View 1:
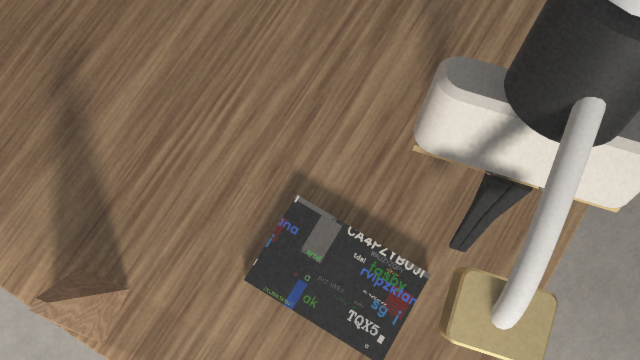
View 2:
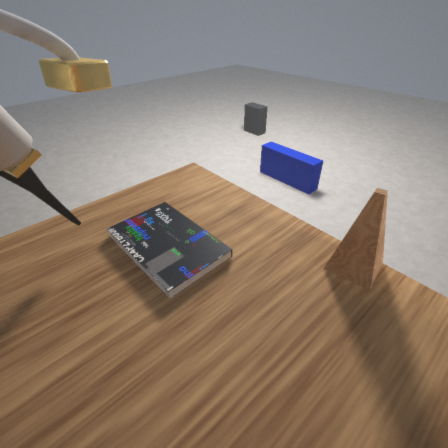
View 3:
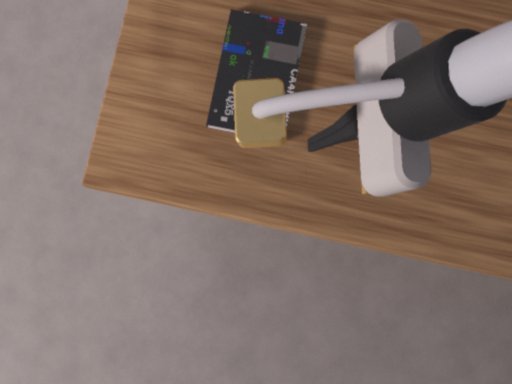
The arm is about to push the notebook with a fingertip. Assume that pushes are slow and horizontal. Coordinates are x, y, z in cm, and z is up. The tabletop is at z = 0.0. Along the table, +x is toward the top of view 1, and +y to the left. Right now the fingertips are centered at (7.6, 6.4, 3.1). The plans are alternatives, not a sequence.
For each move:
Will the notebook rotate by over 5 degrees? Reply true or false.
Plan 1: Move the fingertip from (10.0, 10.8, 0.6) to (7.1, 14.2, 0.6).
false
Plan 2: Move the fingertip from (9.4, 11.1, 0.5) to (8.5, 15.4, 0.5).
true
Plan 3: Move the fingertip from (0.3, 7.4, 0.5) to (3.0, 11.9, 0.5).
false
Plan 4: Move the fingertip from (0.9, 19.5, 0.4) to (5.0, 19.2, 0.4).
true
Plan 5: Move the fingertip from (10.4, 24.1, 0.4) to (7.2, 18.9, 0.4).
false
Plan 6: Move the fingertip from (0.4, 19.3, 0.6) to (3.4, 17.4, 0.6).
false
